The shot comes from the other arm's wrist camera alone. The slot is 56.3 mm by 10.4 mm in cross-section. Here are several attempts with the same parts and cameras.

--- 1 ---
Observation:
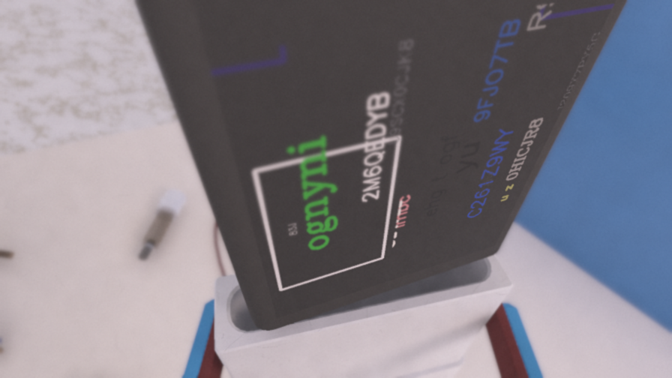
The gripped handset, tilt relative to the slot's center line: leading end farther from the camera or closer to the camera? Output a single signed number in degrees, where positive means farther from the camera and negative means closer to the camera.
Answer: -1
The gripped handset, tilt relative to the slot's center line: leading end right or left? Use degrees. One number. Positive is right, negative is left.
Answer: 2
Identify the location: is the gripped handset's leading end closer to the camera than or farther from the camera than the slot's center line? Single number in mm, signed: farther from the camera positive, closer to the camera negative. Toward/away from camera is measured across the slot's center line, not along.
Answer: 1
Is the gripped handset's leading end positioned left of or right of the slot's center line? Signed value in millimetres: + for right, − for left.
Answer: 3
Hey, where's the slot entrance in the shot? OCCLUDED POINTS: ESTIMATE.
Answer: (364, 281)
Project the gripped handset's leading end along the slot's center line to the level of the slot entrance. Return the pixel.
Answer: (381, 280)
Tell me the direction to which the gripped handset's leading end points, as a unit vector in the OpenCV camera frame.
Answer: [0.01, 0.71, 0.70]

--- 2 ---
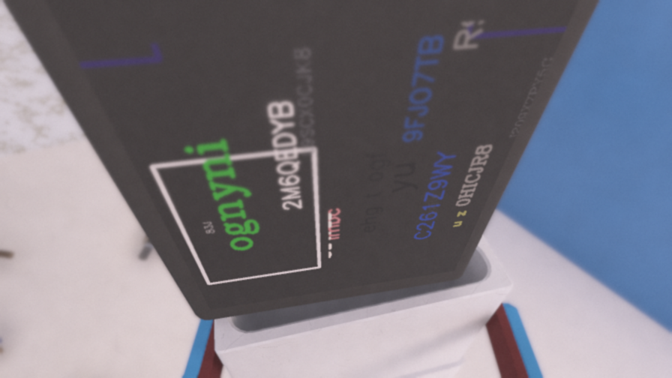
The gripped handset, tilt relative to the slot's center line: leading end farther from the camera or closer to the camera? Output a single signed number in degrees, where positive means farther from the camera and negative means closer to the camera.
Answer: 0
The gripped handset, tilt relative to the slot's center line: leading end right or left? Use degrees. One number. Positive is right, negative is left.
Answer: 0
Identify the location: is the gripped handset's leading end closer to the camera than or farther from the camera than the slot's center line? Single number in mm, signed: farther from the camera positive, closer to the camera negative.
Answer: -2
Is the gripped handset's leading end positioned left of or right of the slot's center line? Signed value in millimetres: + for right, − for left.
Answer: -6
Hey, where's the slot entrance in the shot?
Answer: (364, 281)
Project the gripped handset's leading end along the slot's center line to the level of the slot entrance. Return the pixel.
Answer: (333, 288)
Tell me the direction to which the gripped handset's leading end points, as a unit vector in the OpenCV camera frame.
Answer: [-0.01, 0.69, 0.73]

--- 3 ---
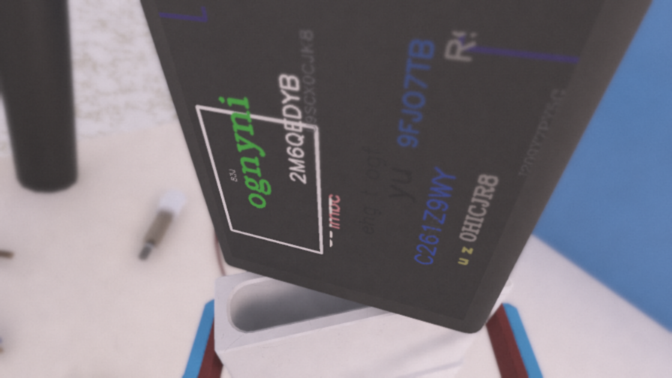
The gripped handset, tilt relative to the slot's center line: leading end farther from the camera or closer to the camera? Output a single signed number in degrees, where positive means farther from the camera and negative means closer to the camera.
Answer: -5
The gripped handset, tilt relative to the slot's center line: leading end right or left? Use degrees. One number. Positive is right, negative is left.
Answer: 2
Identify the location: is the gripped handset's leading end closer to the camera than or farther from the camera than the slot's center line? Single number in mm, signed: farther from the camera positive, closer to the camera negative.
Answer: -2
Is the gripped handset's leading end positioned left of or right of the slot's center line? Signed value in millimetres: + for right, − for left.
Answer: -4
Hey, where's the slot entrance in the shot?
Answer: (364, 281)
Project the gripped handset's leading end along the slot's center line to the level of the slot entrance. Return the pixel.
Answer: (345, 286)
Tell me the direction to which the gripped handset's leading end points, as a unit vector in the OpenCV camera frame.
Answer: [0.00, 0.75, 0.66]

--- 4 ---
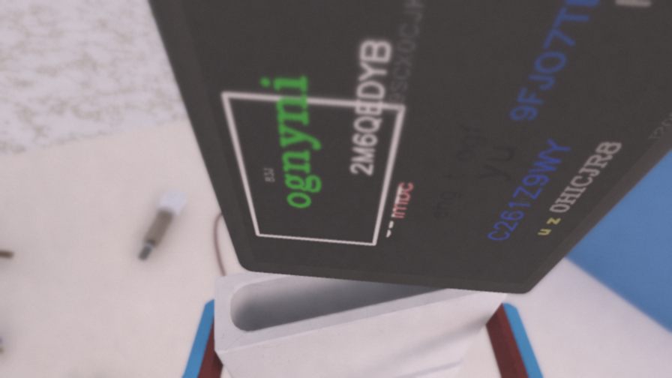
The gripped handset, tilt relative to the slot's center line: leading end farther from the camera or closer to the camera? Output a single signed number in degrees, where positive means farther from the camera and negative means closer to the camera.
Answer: 3
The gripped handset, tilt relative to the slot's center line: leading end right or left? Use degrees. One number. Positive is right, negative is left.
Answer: -1
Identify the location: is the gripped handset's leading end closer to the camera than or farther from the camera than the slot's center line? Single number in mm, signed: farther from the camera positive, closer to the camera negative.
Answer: -1
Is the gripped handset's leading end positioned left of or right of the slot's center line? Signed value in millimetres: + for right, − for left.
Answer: 3
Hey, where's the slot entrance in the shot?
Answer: (364, 281)
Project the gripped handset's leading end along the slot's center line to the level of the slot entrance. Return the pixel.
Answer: (378, 290)
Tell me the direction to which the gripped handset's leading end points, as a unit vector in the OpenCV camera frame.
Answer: [-0.03, 0.65, 0.76]

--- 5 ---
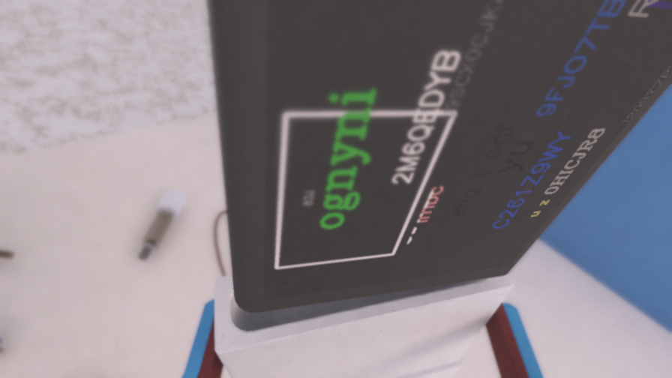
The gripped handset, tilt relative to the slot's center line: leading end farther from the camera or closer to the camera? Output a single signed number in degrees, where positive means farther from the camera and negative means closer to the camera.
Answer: -3
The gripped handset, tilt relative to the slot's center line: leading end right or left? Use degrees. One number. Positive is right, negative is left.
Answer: -7
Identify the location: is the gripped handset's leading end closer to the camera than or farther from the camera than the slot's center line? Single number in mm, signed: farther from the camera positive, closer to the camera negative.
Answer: -2
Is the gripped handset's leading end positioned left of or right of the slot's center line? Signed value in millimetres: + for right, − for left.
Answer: 3
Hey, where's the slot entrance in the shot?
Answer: (364, 281)
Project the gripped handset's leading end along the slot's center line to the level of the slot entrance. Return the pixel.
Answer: (378, 295)
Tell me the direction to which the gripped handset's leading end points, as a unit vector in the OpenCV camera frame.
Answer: [-0.15, 0.71, 0.69]

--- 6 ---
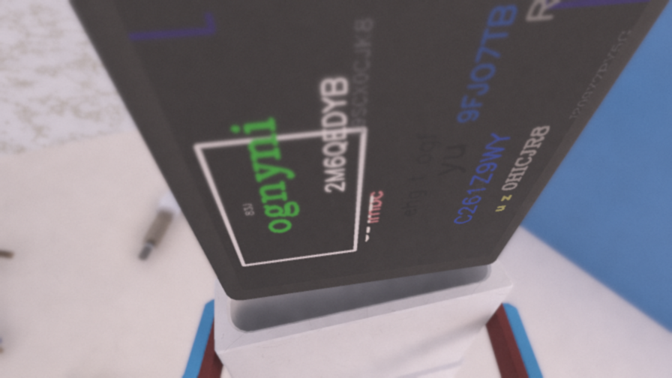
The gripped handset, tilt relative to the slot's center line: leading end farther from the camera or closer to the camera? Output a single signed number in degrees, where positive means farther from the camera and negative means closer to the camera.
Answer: 4
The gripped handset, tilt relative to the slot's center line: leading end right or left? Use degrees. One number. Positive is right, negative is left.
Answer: 0
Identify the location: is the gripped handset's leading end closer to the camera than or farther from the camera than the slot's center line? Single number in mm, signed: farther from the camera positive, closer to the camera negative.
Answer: 0
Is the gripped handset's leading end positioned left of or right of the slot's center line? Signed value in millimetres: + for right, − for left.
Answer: -1
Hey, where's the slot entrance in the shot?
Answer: (364, 281)
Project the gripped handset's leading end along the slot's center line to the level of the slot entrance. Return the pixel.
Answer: (361, 280)
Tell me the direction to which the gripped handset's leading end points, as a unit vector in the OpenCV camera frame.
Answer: [0.00, 0.65, 0.76]

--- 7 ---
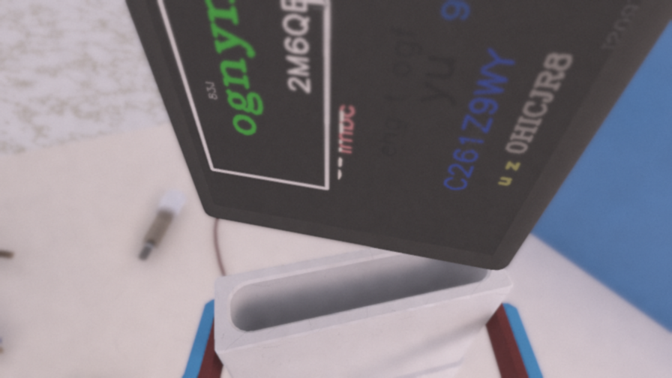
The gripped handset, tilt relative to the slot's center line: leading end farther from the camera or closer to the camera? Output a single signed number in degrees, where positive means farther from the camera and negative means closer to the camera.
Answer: 0
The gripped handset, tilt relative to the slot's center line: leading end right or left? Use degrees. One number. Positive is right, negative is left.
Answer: 0
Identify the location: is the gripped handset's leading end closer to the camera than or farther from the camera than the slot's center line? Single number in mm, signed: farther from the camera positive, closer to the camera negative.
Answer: 1
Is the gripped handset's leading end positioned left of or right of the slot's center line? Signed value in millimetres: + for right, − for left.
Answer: -4
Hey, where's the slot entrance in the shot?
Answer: (364, 281)
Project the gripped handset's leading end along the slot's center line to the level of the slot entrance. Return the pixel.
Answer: (346, 277)
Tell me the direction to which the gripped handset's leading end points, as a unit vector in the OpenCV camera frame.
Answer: [-0.02, 0.69, 0.72]
